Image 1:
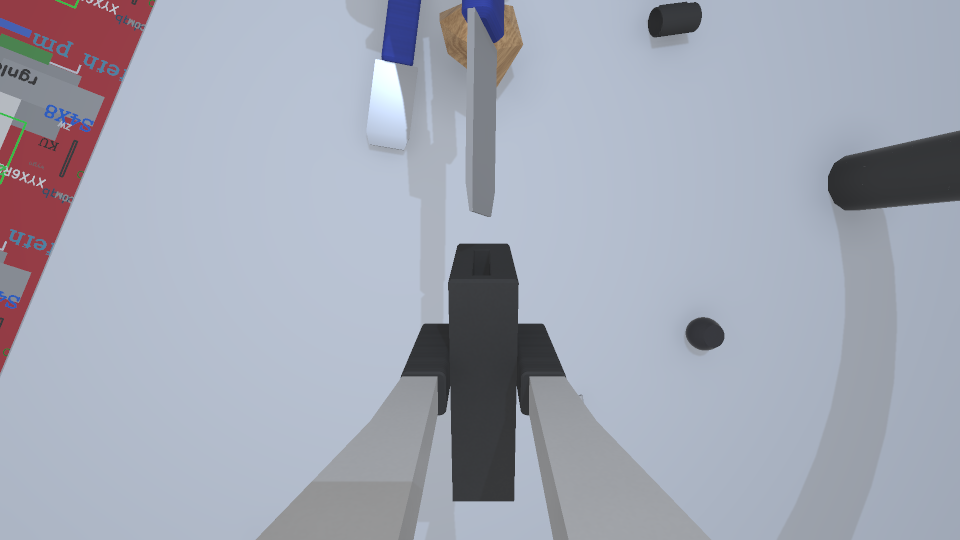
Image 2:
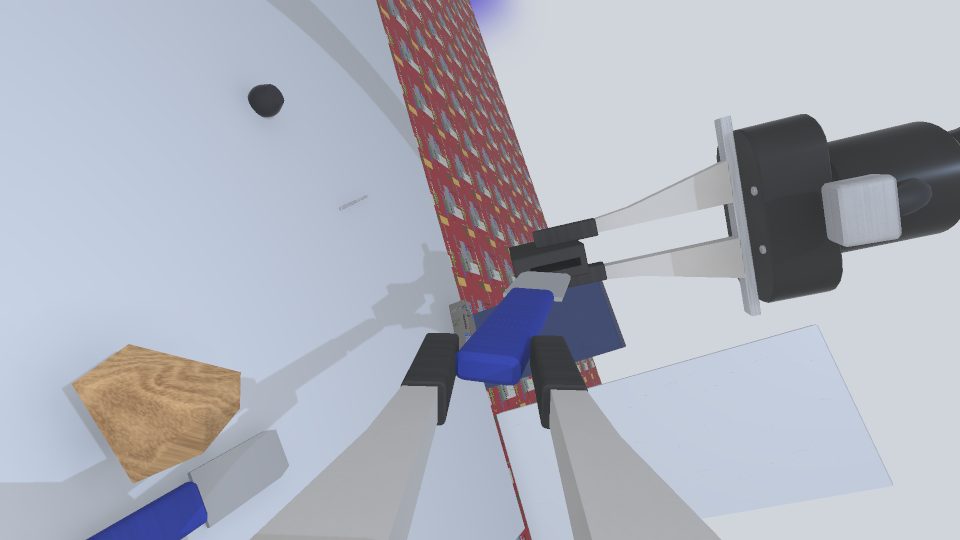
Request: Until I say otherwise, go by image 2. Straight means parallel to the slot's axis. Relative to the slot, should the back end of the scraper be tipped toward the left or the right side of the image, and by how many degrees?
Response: Toward the right side, 13 degrees

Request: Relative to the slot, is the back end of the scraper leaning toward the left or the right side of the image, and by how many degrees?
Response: Toward the left side, 13 degrees

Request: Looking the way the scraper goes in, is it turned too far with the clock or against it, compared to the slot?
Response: With it

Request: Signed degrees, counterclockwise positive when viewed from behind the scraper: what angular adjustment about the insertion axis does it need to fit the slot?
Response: +14

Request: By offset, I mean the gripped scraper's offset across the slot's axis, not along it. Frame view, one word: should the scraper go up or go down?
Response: up

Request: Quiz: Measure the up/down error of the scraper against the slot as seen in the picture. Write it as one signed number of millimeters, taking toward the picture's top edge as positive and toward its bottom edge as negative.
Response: -1.7 mm

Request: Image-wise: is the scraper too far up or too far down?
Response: Too far down

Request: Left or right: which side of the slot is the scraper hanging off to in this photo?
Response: left

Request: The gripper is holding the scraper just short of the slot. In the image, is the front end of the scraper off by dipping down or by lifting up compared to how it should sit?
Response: up
